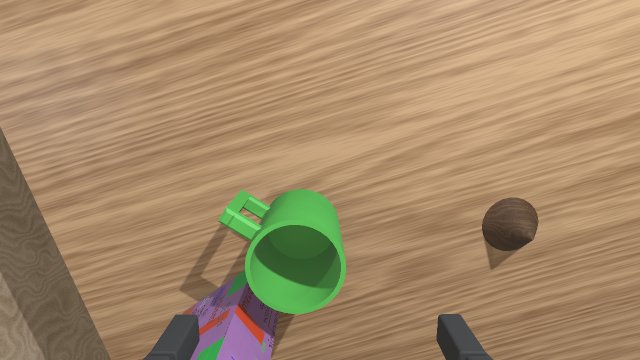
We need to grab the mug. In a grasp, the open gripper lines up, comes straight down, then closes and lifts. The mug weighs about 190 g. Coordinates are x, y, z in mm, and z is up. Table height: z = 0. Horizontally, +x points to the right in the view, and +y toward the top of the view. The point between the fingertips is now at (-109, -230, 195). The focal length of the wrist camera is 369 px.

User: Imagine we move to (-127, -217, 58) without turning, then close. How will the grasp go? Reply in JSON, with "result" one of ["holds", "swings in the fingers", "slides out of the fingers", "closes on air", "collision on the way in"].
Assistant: {"result": "collision on the way in"}

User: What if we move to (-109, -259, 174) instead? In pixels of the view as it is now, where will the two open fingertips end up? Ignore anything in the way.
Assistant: (218, 357) and (418, 357)

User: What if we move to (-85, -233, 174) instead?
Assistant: (270, 303) and (475, 303)
